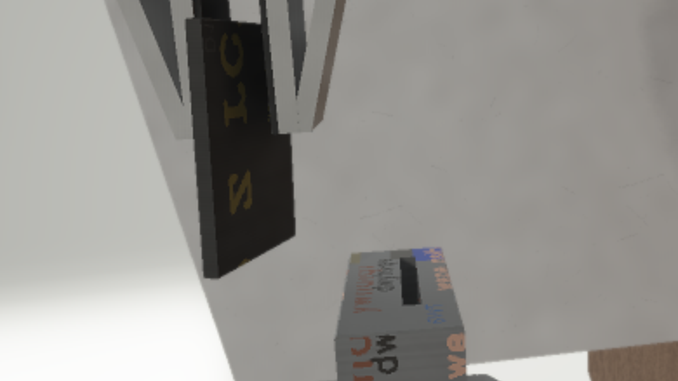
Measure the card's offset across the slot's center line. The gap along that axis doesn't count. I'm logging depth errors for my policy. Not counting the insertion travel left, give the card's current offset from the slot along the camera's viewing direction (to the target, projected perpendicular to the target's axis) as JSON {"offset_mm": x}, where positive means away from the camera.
{"offset_mm": -2}

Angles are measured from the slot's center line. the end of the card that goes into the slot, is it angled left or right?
left

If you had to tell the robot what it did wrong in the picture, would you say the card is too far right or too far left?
I'd say it's too far left.

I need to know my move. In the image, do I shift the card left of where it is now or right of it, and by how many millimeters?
Right of it, 22 mm
